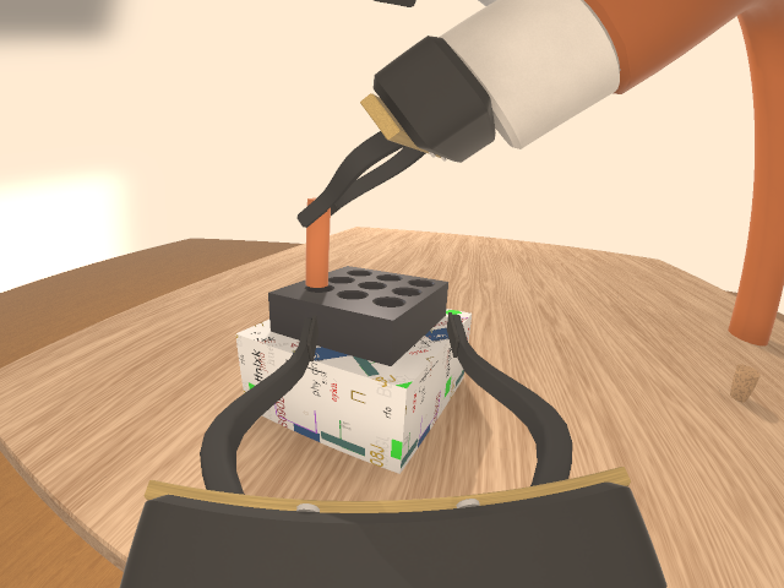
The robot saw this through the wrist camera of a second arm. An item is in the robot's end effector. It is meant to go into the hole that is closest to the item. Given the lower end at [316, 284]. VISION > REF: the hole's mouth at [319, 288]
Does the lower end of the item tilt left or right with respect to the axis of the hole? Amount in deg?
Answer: Left, 1°

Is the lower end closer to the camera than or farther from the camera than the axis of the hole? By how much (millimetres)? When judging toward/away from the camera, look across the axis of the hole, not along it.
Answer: Hard to tell from this view: somewhere between 6.0 mm closer and 6.0 mm farther. I'd look again from closer, or from another side.

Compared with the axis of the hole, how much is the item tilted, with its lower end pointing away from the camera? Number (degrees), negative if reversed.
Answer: 3

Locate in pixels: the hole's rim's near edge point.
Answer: [319, 292]

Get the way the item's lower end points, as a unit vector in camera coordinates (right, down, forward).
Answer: [-0.08, 0.94, 0.33]

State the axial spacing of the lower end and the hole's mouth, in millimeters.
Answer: 3.2 mm

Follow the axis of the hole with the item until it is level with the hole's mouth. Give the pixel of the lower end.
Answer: [317, 289]

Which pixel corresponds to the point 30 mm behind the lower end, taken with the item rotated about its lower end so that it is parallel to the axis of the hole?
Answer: [316, 235]
